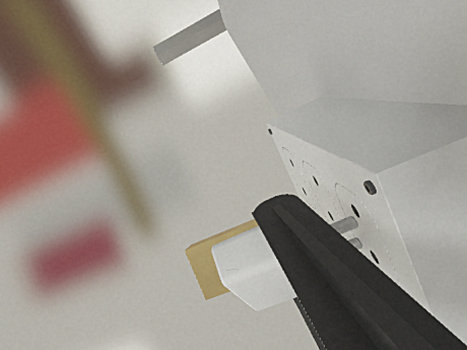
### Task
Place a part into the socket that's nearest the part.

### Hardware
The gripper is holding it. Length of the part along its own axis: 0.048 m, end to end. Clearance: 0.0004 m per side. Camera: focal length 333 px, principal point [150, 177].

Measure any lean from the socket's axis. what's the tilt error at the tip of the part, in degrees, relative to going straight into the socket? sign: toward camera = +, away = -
+5°
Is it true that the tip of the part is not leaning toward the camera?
No
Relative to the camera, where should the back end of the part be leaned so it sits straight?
Toward the camera
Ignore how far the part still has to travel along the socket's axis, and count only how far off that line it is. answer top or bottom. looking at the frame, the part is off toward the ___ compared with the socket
top
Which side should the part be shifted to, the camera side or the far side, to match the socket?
The camera side, 3 mm.
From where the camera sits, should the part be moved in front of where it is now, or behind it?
in front
